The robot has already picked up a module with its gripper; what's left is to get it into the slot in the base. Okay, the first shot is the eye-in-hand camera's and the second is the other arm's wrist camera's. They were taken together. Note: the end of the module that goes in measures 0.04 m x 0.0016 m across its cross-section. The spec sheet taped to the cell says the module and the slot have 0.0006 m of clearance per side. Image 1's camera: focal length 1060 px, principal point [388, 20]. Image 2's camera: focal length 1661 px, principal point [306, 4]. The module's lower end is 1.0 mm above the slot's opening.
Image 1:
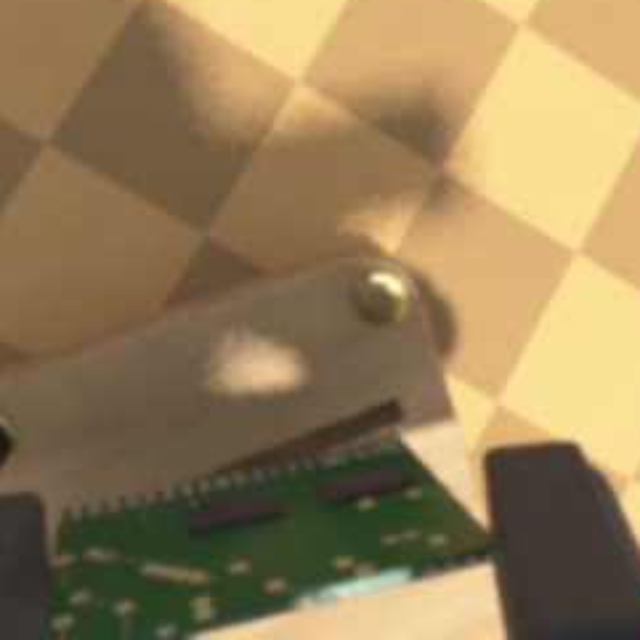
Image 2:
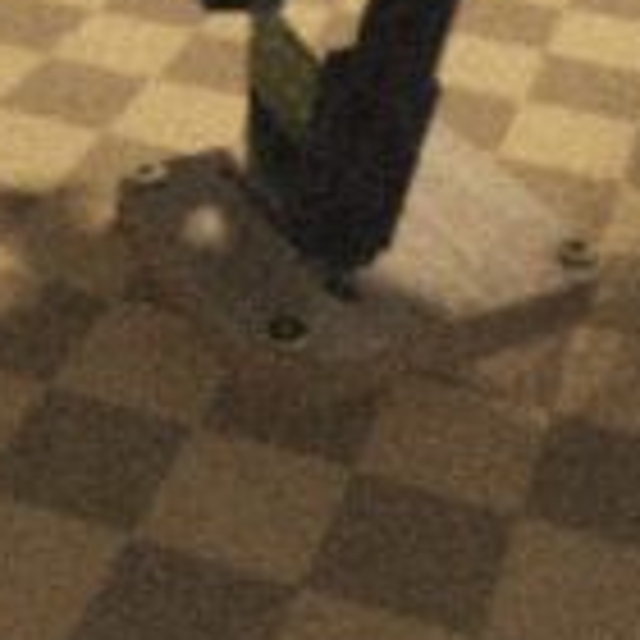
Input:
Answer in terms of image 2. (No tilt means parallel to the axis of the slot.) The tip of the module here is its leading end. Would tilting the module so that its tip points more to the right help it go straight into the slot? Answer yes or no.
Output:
no

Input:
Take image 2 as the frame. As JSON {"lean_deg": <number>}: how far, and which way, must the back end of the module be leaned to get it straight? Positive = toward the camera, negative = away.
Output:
{"lean_deg": 2}

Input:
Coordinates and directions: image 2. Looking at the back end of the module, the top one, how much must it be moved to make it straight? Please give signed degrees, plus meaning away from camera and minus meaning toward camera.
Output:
-2°

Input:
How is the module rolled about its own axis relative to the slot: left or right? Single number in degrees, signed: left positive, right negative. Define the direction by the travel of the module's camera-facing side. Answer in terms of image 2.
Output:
11
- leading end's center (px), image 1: [237, 478]
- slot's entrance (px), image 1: [237, 475]
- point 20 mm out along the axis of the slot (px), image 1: [256, 548]
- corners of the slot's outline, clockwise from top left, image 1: [56, 533], [397, 399], [403, 421], [63, 557]
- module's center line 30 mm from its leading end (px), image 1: [282, 593]
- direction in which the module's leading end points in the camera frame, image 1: [-0.27, 0.07, 0.96]
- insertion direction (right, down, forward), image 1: [-0.23, 0.06, 0.97]
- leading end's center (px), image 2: [286, 224]
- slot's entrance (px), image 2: [286, 230]
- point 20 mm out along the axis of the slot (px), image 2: [294, 117]
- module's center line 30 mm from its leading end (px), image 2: [294, 49]
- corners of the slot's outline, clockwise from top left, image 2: [217, 168], [232, 164], [363, 299], [347, 304]
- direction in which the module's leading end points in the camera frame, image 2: [-0.04, 0.92, 0.40]
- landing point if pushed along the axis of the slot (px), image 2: [286, 230]
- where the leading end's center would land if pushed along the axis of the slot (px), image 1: [237, 475]

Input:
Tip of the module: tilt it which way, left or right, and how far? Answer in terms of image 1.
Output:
2° to the right

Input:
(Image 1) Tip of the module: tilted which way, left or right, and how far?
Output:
2° to the left
